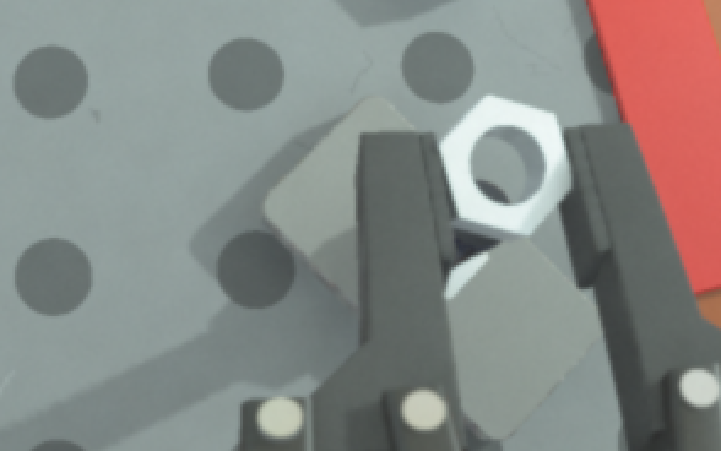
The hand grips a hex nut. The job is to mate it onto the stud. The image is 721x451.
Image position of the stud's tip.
(480, 214)

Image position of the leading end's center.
(489, 175)

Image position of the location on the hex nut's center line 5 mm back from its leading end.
(500, 169)

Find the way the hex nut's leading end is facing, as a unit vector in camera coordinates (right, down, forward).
[0.00, 0.21, 0.98]

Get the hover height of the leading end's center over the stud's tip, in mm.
5.9 mm

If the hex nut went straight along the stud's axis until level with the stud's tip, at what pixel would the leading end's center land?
(478, 183)

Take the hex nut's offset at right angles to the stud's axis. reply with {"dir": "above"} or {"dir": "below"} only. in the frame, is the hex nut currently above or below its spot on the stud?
{"dir": "above"}

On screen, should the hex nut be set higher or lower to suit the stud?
lower
